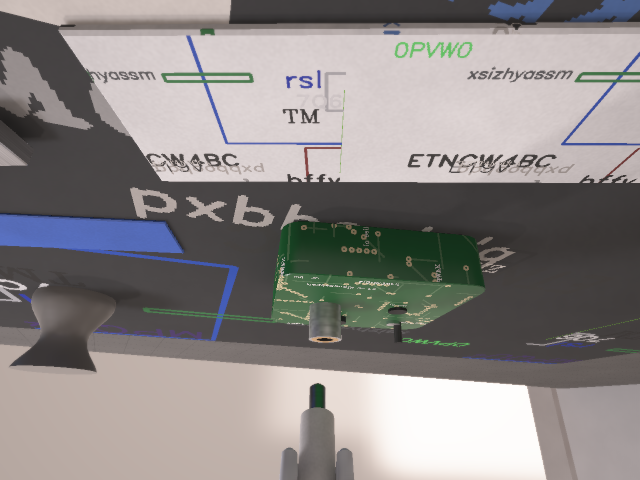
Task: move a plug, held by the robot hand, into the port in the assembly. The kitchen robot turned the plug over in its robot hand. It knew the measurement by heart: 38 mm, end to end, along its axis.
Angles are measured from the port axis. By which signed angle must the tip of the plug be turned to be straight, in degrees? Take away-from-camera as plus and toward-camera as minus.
-32°
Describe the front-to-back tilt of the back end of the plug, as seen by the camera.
Leaning toward the camera
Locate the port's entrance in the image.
x=324, y=339
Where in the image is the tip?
x=317, y=386
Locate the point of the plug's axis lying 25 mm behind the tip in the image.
x=316, y=464
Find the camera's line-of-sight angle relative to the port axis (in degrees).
79 degrees
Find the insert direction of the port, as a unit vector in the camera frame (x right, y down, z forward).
[0.02, -0.90, 0.44]
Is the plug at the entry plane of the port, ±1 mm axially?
No
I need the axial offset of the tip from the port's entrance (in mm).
15.7 mm
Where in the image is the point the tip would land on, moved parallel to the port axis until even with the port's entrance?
x=318, y=339
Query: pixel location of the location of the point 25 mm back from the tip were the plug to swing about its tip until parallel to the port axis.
x=316, y=474
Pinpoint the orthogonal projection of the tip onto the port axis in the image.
x=324, y=387
